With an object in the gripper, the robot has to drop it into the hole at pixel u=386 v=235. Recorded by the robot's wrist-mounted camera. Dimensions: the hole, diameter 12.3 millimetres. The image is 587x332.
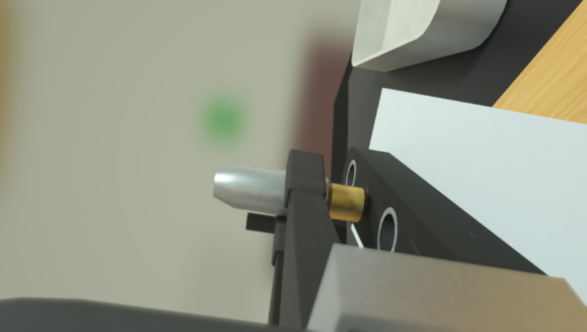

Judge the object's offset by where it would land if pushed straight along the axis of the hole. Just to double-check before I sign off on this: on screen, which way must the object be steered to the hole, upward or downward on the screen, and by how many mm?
Downward, 7.8 mm
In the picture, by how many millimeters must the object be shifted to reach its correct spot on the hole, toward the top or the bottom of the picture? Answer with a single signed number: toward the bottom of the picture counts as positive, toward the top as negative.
+7.8 mm
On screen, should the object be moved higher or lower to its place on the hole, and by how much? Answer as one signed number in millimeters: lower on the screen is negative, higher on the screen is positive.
-7.8 mm
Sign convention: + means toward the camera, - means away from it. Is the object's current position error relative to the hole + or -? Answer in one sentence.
The error is -.
